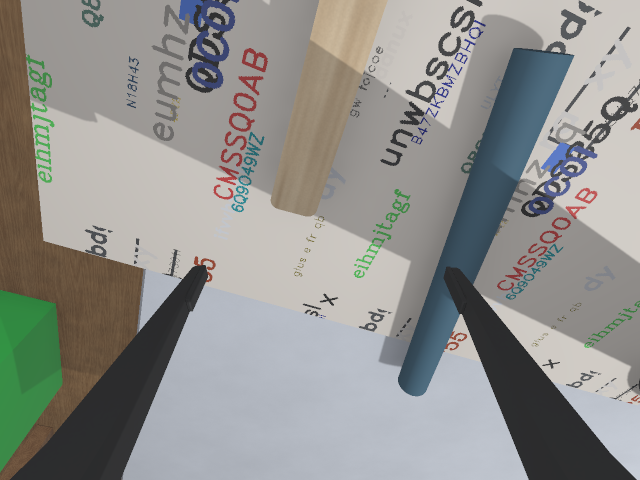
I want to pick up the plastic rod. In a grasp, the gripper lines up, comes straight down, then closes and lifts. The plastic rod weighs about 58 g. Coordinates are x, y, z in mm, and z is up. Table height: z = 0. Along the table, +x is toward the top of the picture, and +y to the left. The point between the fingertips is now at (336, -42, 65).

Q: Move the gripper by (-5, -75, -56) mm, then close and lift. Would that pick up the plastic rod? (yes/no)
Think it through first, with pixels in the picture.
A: Open fingertips: (400, 206) and (567, 206)
Their height above the table: 8 mm
Way in: clear.
The fingers overlap it by 12 mm from their tips.
Width at the pads: 19 mm
Once gripped, the pads press on it about 5° from head-on.
Weight: about 58 g
Center of mass: (457, 268), 36 mm horizontally from the middle of where it's gripped
The pads can hold that.
Answer: yes
